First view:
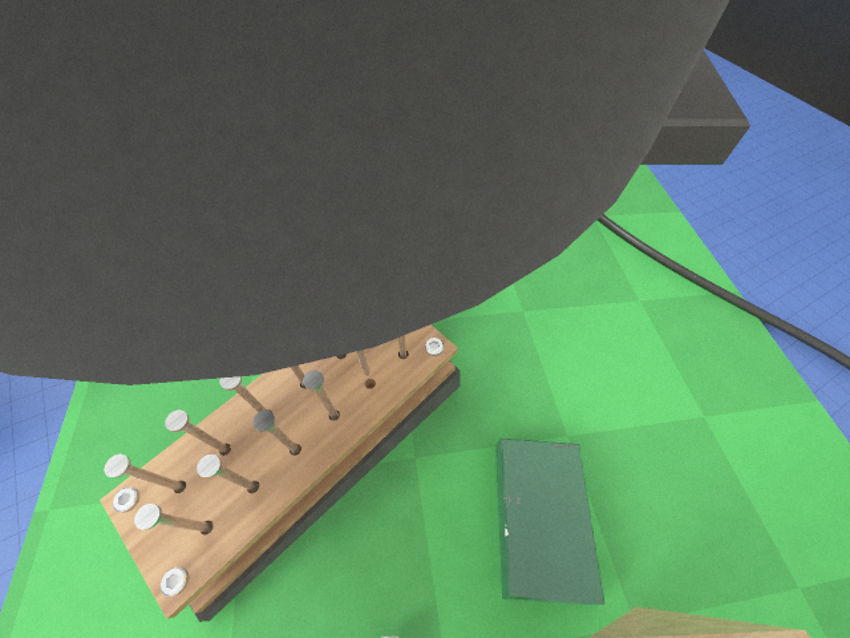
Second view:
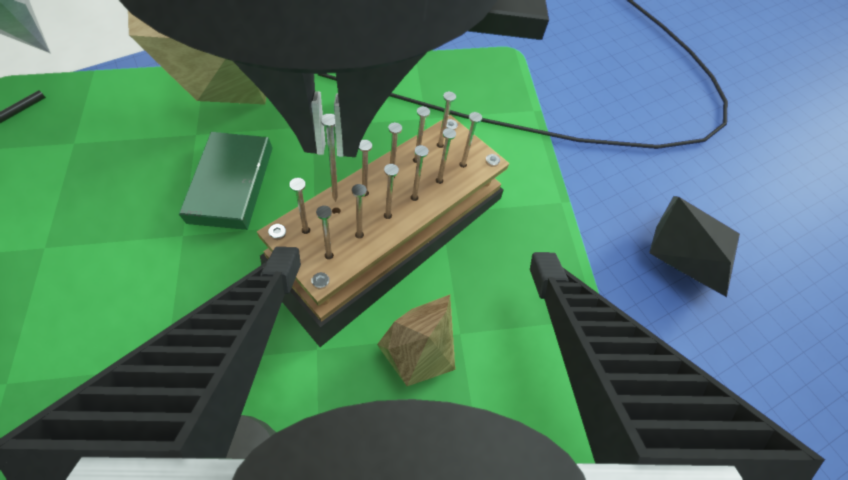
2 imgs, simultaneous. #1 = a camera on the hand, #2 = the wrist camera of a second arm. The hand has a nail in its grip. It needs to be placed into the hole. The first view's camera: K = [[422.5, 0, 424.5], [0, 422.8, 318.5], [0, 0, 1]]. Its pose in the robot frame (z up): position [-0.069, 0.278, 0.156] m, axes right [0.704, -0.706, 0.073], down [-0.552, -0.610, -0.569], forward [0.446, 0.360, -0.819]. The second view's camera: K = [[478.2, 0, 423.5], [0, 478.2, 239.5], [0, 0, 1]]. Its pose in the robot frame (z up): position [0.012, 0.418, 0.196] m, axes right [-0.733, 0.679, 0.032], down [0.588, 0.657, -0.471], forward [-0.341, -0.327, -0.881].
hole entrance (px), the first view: (370,383)
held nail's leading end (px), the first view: (367,375)
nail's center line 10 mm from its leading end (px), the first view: (363,361)
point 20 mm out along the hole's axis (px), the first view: (362,356)
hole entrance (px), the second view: (336,210)
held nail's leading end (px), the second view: (335,201)
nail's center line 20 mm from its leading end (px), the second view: (332,167)
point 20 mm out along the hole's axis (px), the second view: (333,178)
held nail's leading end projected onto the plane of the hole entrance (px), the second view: (336,210)
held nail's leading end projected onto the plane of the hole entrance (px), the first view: (370,383)
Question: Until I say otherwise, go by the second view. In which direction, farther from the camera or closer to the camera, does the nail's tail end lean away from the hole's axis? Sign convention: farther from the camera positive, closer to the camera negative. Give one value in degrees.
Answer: -0.2
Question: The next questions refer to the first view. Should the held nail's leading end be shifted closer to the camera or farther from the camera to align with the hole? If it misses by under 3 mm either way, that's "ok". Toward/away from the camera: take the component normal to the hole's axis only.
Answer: ok
